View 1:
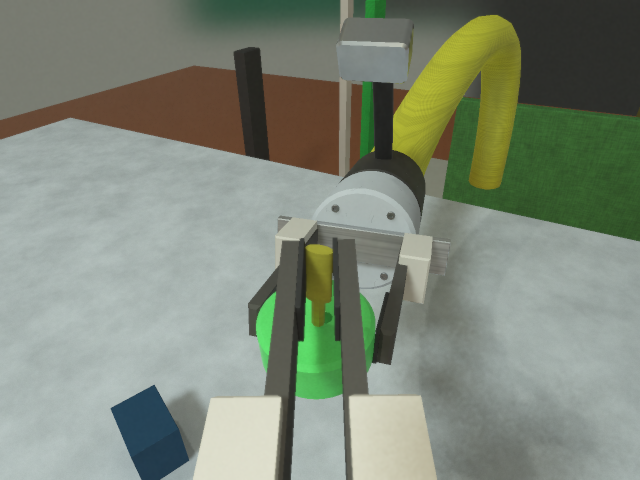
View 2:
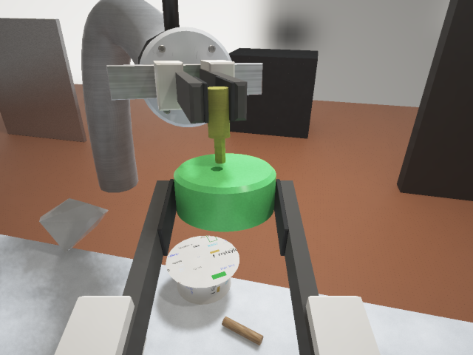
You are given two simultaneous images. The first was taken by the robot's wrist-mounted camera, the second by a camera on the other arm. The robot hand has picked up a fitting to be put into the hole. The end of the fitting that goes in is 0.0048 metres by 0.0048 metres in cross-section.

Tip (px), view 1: [318, 322]
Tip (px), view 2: [220, 161]
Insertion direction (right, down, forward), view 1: [0.04, 0.77, 0.63]

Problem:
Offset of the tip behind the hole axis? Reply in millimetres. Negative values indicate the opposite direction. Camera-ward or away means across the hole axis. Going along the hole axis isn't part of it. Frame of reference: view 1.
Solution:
-3.9

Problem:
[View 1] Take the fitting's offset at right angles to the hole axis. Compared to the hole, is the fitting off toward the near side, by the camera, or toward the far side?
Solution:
Toward the near side, 3.9 mm.
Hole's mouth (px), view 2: [216, 168]
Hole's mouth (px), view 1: [325, 317]
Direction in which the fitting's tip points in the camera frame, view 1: [-0.01, 0.83, 0.56]
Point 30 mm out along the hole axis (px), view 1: [322, 261]
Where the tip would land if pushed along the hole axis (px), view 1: [318, 325]

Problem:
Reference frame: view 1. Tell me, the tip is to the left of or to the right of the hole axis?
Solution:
Left

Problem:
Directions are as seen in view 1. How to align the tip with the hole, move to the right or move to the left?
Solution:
Right
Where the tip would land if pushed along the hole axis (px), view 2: [220, 165]
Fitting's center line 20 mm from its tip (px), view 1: [318, 282]

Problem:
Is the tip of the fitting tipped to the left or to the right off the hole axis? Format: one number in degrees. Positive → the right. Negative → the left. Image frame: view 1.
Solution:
-3.1
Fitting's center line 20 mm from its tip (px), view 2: [218, 121]

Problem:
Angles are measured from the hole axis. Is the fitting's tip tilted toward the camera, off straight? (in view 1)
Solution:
Yes.

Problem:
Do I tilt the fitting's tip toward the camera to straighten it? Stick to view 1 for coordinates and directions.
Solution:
No.
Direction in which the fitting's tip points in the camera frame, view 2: [0.02, 0.88, 0.47]
